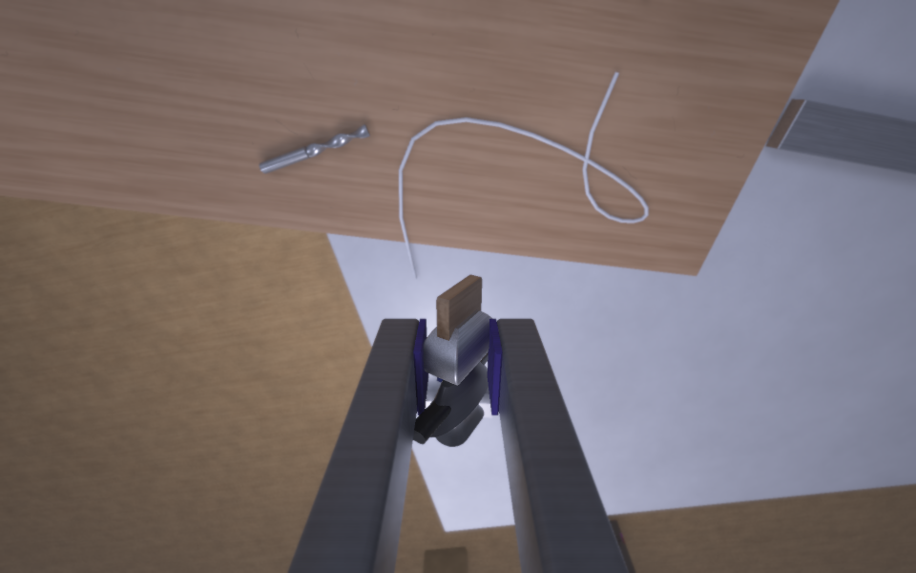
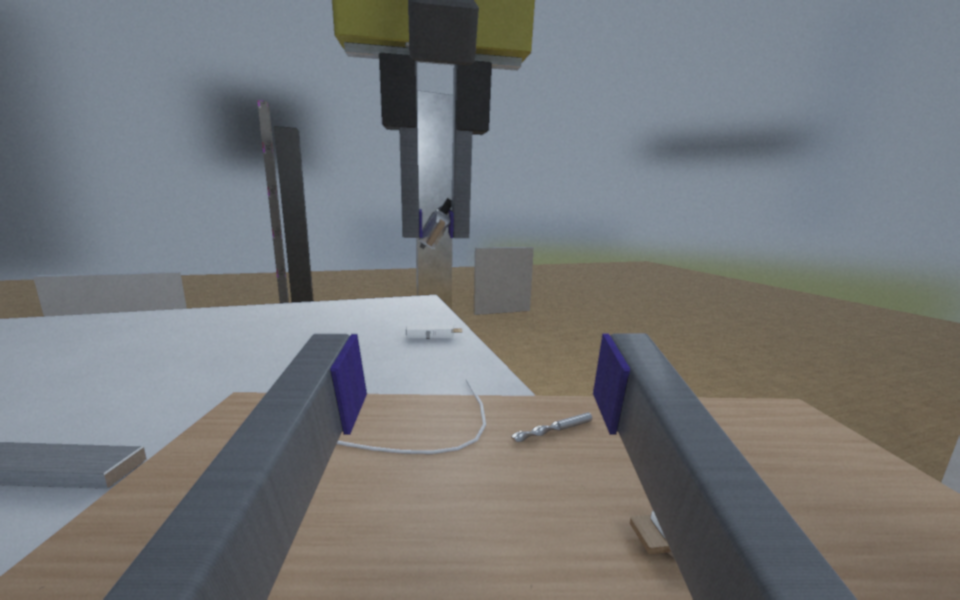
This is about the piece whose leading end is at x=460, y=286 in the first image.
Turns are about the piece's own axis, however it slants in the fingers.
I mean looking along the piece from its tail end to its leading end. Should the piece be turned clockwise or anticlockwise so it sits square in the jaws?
clockwise

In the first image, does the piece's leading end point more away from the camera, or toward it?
toward
